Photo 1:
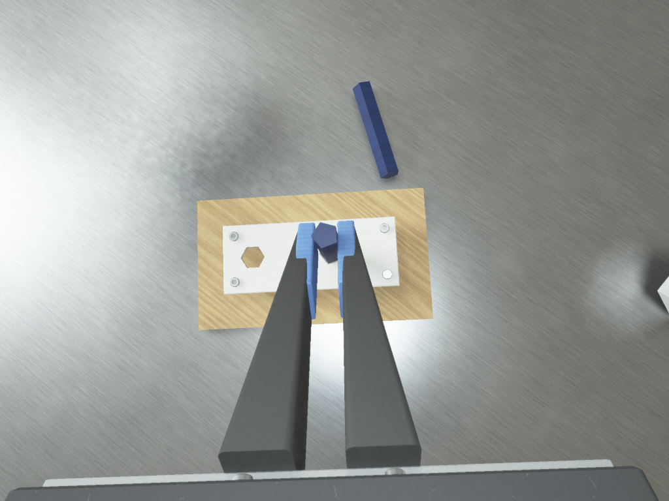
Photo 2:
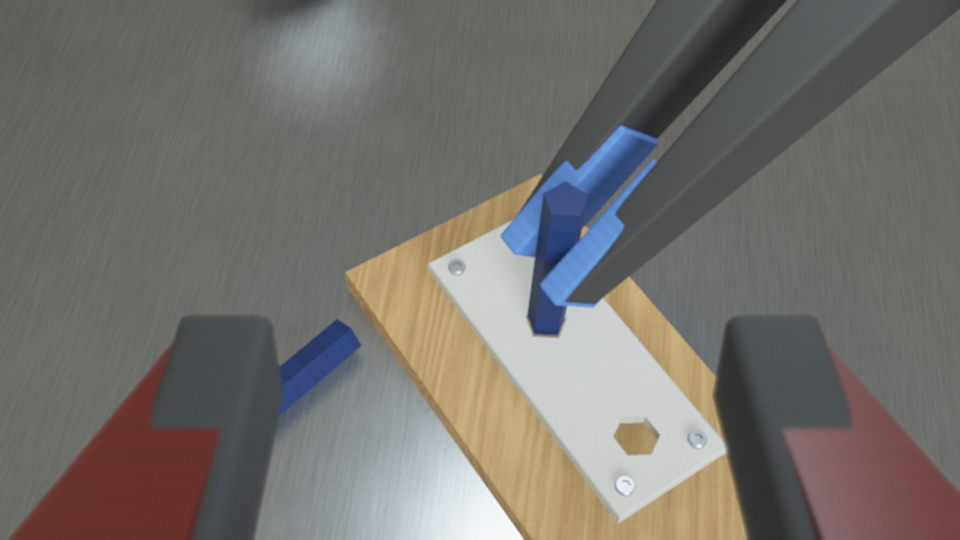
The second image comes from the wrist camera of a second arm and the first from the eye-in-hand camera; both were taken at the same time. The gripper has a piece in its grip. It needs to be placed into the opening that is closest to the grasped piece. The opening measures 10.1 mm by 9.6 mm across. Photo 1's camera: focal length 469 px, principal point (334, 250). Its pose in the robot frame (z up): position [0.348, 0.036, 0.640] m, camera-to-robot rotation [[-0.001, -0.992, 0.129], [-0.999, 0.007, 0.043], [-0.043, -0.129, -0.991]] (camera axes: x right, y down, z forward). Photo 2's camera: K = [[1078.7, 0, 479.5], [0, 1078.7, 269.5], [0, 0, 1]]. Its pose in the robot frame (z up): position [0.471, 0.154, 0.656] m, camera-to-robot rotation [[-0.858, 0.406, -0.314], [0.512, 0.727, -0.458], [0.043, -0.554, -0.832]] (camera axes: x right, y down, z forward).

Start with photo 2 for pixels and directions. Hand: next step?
It's lined up and straight, so push it straight in.
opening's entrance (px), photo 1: (331, 253)
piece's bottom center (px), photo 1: (331, 253)
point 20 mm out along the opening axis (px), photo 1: (329, 247)
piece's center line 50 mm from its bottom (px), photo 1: (325, 235)
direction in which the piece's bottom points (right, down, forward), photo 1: [0.04, 0.14, 0.99]
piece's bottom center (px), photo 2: (546, 320)
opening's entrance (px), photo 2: (545, 321)
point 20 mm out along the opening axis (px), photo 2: (553, 278)
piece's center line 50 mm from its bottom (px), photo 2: (565, 202)
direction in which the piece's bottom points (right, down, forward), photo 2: [-0.03, 0.55, 0.83]
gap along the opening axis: 0.2 mm
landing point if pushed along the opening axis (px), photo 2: (546, 321)
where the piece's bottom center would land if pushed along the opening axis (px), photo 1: (331, 253)
